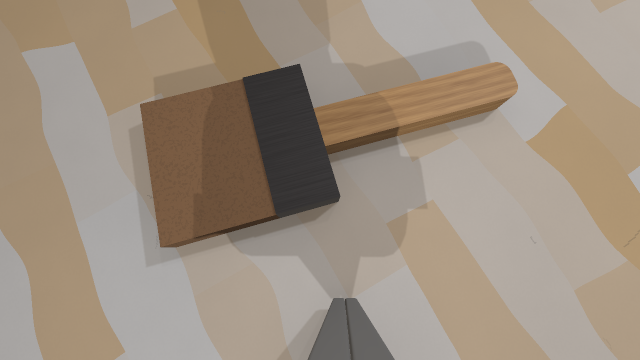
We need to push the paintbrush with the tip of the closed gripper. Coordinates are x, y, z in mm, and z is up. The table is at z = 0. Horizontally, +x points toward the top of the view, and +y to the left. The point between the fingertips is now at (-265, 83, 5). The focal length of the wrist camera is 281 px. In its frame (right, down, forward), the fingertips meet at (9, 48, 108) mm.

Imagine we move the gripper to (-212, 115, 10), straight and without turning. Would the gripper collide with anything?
Yes.

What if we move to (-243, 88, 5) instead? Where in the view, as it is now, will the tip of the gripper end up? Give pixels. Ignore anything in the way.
(331, 247)
